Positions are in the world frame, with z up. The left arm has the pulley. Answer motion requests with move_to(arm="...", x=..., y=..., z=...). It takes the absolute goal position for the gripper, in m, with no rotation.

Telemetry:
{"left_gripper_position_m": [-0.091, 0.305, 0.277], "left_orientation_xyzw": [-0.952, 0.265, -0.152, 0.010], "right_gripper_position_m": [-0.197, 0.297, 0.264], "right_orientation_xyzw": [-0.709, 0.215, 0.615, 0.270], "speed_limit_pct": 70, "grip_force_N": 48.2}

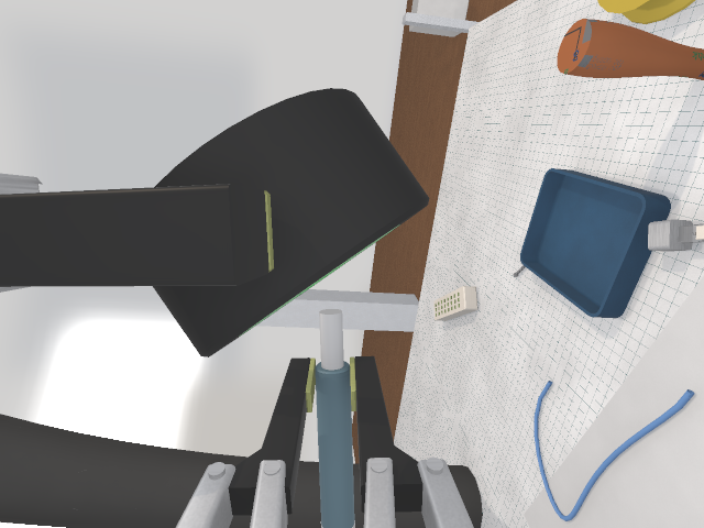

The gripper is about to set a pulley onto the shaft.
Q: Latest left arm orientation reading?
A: [-0.952, 0.265, -0.152, 0.010]

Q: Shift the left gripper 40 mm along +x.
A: move_to(arm="left", x=-0.051, y=0.305, z=0.277)
